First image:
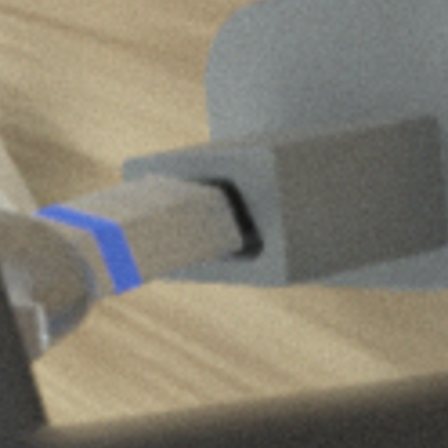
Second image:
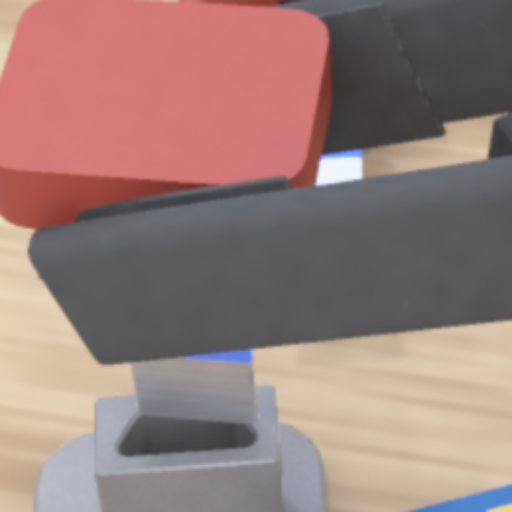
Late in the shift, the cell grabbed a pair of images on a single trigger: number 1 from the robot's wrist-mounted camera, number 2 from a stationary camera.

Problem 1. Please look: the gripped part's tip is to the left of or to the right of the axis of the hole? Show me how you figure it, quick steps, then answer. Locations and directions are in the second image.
Tip at (201, 403), hole at (186, 427)
Gap along the axis ≈ 3.2 mm
Pushed straight in, it lands at (203, 416)
Its miss has a component of 18.7 px to the right
Scale that way ≈ 6.37 px/mm
Offset = 18.7 / 6.37 = 2.9 mm
So: Right

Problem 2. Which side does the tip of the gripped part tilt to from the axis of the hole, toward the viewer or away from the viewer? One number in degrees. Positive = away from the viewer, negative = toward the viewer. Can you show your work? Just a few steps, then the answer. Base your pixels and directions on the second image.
Tip at (201, 403)
50 mm back along its center line: (171, 183)
If it were straight, that would be at (173, 160)
The difference has a component of 21.3 px toward the viewer
At about 4.63 px/mm, that's 21.3 / 4.63 = 4.6 mm
Its tail end leans asin(4.6 / 50) = 5° that way, so its tip points away from the viewer
So: +5

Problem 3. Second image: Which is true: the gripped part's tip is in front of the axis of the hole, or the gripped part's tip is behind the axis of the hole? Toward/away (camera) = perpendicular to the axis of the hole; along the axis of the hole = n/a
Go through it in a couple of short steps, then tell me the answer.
The second image: tip at (201, 403), hole at (186, 427)
The first image: tip at (189, 207), hole at (196, 219)
Let g be the gap along the axis, d the offset away from the second image's camera, and s the offset to the right in the second image
s ≈ 2.9 mm
In the second image it looks 3.5 mm out along the axis: 0.68 g + 0.73 d = 3.5
In the first image it looks -1.6 mm across the axis (down is positive): -1.0 d + 0.07 s = -1.6
Solving: g = 3.2 mm, d = 1.8 mm
So: Behind

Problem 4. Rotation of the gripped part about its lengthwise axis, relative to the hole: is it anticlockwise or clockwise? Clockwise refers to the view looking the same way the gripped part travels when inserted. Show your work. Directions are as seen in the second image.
Across its tip, its midline runs from (145, 398) to (258, 407)
Matched to the hole, that would run from (144, 407) to (258, 398)
So it's rolled about 11° clockwise
So: Clockwise
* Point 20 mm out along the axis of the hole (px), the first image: (66, 248)
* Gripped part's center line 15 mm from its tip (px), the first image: (91, 240)
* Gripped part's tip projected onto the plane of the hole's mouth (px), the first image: (209, 203)

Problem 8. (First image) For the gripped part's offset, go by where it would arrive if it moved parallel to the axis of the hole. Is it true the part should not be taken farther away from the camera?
No

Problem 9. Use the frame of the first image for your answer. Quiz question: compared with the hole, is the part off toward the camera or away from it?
Toward it
